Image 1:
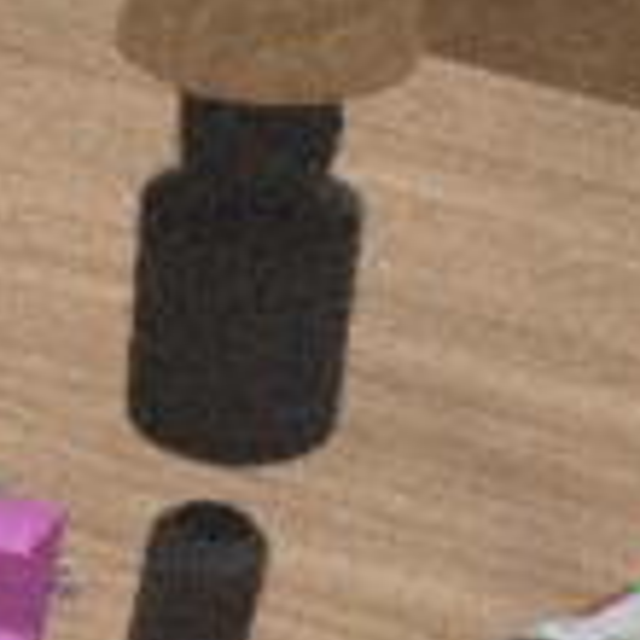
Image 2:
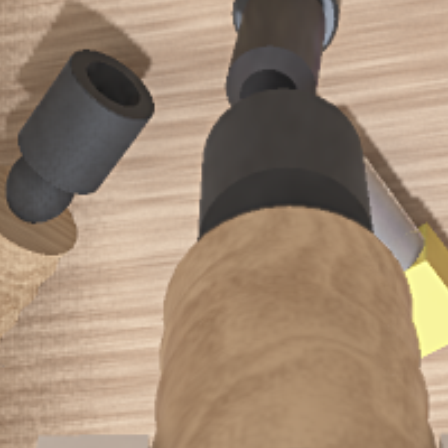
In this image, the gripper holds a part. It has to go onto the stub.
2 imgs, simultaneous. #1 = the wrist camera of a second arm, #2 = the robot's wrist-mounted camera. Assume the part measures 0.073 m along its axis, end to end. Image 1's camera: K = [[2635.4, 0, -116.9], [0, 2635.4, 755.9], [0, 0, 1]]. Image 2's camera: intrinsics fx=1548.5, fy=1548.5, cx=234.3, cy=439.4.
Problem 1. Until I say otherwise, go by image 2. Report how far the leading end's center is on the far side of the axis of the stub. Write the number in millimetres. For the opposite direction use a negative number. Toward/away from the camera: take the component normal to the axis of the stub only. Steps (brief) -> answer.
Image 2: leading end at (282, 163), stub at (269, 96)
Image 1: leading end at (230, 413), stub at (215, 520)
Let g be the gap along the axis, d the offset away from image 2's camera, and s the offset to the right in image 2
s ≈ 3.0 mm
In image 2 it looks 7.3 mm out along the axis: 0.46 g + 0.89 d - 0.02 s = 7.3
In image 1 it looks 9.6 mm out along the axis: 0.85 g + 0.46 d + 0.24 s = 9.6
Solving: g = 8.3 mm, d = 4.0 mm
Final answer: 4.0
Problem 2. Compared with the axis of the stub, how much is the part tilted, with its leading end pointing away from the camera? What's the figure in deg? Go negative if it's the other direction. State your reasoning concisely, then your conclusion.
If it were straight, the part would be seen about 29° from end-on
It's seen about 26° from end-on
Its back end leans 29 - 26 = 3° nearer to the camera, so its leading end points further from the camera
Final answer: 3
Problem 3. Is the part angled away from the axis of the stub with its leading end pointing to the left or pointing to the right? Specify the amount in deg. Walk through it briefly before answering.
Leading end at (282, 163)
50 mm back along its center line: (291, 404)
If it were straight, that would be at (236, 426)
The difference has a component of 48.6 px to the right
At about 10.78 px/mm, that's 48.6 / 10.78 = 4.5 mm
Its back end leans asin(4.5 / 50) = 5° that way, so its leading end points to the left
Final answer: Left, 5 deg
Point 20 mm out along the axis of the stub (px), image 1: (261, 325)
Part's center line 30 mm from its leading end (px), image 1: (261, 99)
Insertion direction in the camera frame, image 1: [-0.12, 0.78, 0.61]
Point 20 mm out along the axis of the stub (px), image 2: (252, 179)
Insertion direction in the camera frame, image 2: [0.11, -0.63, 0.77]
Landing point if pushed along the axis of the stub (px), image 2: (288, 130)
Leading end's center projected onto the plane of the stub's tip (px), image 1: (212, 491)
